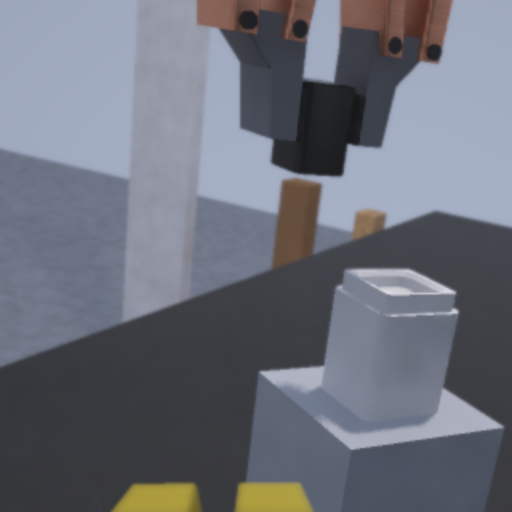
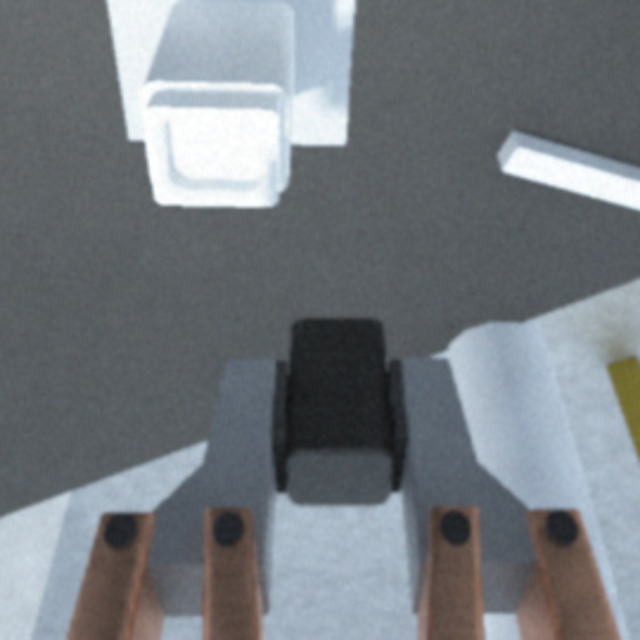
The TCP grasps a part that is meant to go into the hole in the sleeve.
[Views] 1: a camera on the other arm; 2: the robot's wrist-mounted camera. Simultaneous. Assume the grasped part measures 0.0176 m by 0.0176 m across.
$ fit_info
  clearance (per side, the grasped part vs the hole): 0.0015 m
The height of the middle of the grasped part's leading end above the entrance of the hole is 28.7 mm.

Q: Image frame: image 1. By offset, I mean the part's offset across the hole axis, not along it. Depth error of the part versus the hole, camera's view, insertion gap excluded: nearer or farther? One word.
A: farther
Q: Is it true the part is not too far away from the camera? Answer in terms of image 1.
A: No
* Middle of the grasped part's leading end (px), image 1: (306, 170)
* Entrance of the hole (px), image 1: (399, 281)
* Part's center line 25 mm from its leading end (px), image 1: (318, 82)
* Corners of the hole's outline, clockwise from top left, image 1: (354, 272), (407, 271), (445, 290), (391, 292)
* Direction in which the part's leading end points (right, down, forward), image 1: [-0.15, 0.91, 0.39]
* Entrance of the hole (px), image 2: (214, 159)
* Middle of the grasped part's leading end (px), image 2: (337, 345)
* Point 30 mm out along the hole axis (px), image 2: (192, 275)
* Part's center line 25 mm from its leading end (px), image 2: (339, 478)
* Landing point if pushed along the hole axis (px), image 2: (335, 232)
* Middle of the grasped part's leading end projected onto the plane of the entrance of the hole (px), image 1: (294, 262)
